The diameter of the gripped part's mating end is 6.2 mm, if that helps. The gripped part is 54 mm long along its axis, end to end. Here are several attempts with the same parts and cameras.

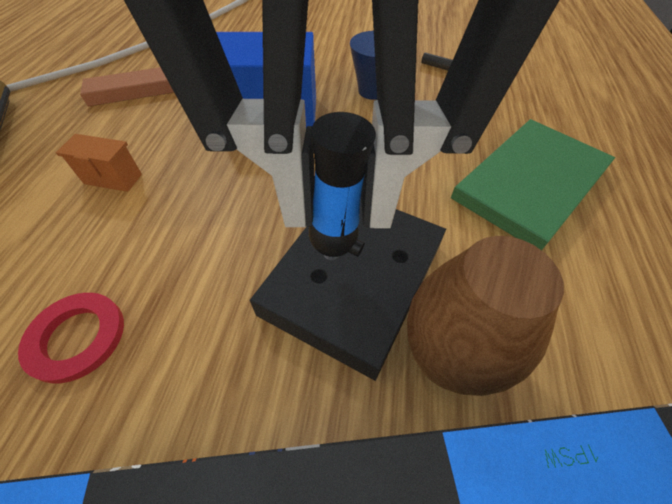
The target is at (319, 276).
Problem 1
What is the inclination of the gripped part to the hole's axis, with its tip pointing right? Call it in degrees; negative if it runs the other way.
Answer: -4
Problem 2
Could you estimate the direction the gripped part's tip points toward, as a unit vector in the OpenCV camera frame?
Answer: [-0.07, 0.56, 0.83]

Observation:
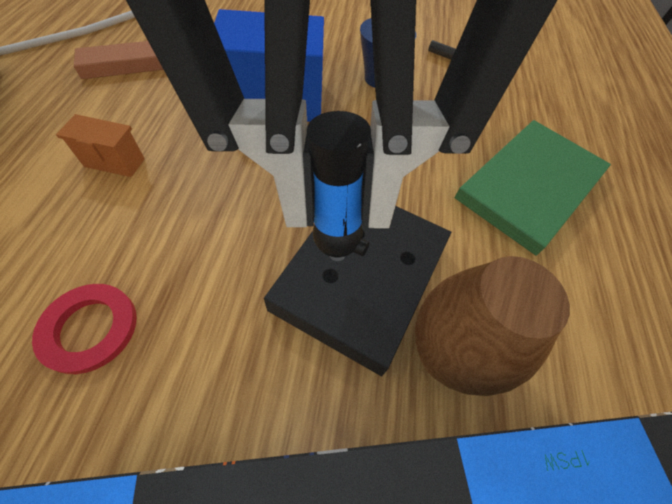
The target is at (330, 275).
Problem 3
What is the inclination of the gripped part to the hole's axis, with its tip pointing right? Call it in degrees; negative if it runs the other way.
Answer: +4
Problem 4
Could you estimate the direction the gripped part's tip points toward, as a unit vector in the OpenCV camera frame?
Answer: [0.00, 0.58, 0.82]

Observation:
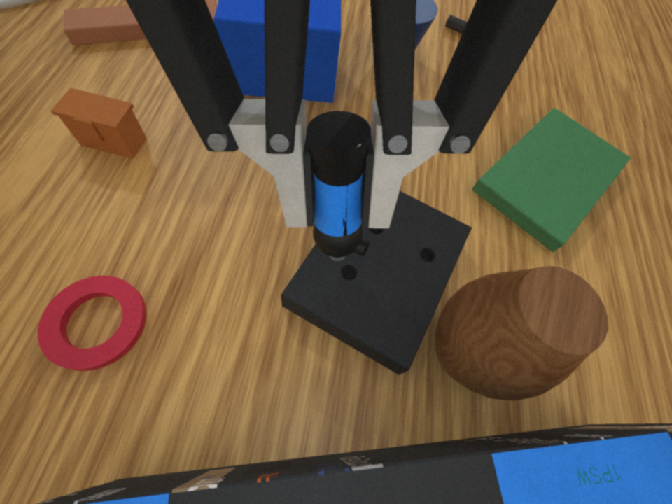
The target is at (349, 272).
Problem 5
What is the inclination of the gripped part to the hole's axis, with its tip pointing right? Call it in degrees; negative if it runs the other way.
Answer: +8
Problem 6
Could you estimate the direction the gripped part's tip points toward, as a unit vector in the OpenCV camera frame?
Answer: [0.00, 0.58, 0.82]

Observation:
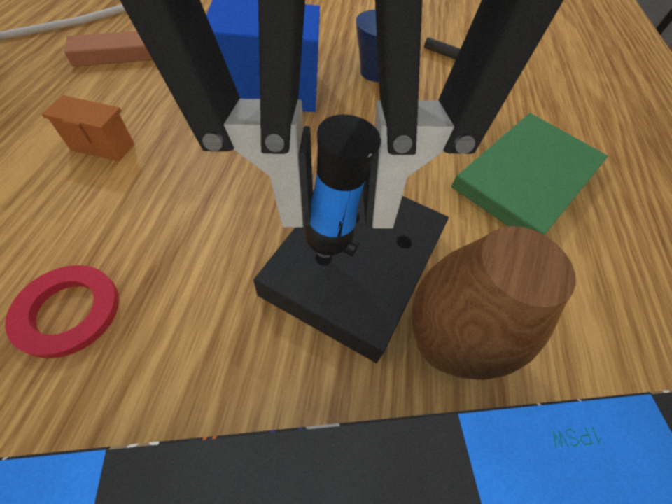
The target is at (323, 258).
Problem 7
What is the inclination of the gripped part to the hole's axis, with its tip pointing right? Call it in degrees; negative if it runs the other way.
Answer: -3
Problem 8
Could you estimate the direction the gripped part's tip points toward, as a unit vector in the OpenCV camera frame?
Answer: [-0.14, 0.52, 0.84]

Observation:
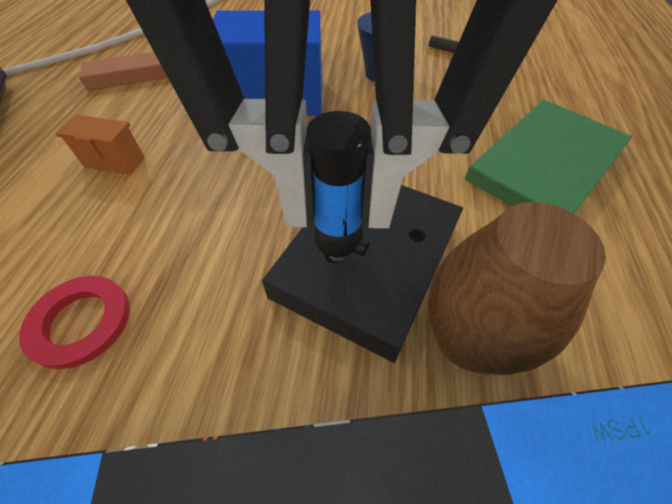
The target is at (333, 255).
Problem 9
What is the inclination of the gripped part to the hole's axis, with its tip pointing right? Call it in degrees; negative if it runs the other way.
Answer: 0
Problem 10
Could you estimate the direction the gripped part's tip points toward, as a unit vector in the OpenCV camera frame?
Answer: [0.00, 0.58, 0.82]

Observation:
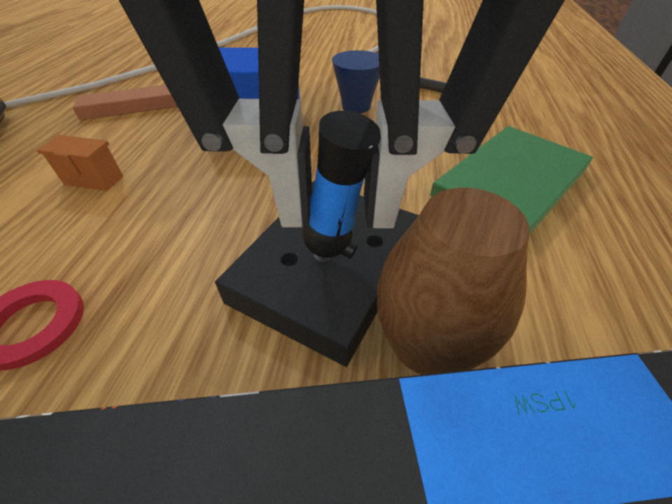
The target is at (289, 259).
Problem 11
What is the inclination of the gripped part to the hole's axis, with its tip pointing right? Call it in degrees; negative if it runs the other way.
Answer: -8
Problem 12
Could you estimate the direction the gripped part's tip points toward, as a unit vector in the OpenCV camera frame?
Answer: [-0.16, 0.59, 0.79]
